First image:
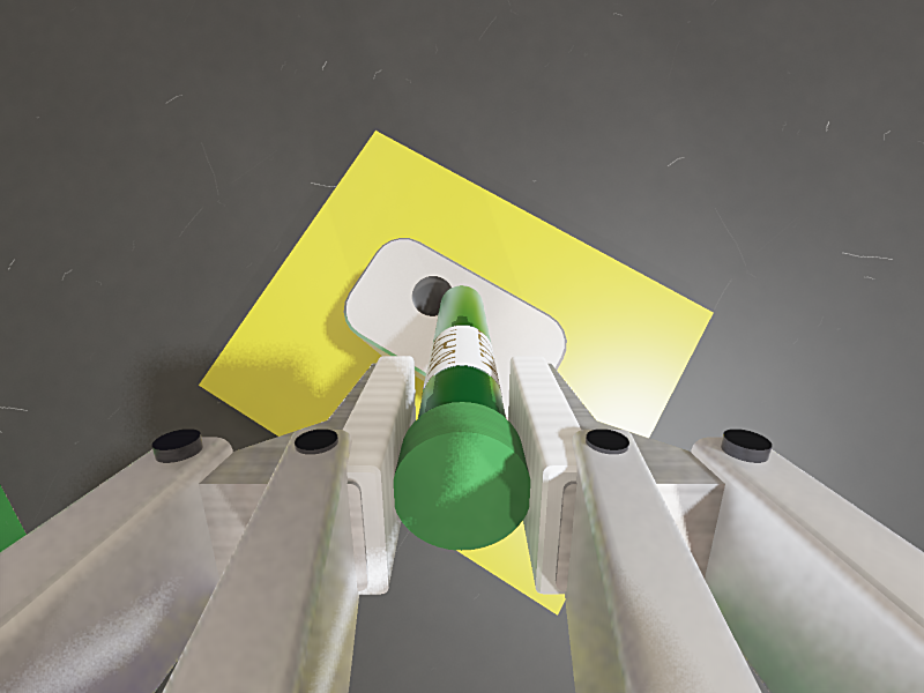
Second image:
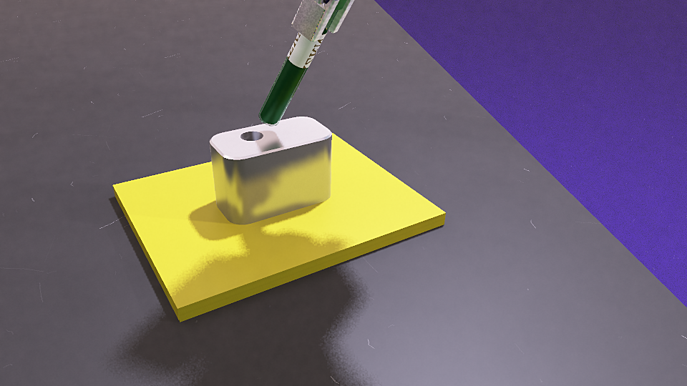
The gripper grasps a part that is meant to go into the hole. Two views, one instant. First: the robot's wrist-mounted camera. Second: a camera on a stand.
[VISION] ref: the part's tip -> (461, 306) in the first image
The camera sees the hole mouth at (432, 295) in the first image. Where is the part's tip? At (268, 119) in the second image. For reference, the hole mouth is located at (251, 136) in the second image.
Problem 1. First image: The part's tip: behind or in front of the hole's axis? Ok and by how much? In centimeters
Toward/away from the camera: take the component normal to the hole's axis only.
0.83 cm in front

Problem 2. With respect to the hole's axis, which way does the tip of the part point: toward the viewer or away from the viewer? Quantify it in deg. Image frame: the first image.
28° away

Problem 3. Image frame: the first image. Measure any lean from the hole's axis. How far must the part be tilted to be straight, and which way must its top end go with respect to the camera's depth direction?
28 degrees, top end away from the camera
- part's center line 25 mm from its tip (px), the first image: (461, 325)
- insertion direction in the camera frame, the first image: [0.01, 0.18, 0.98]
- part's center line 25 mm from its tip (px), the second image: (282, 91)
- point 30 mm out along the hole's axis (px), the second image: (249, 93)
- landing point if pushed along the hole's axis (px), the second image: (268, 132)
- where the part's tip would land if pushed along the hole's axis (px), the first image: (462, 312)

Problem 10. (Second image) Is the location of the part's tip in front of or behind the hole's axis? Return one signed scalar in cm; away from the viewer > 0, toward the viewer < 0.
0.50

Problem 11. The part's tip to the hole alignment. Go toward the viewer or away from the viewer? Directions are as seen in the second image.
toward
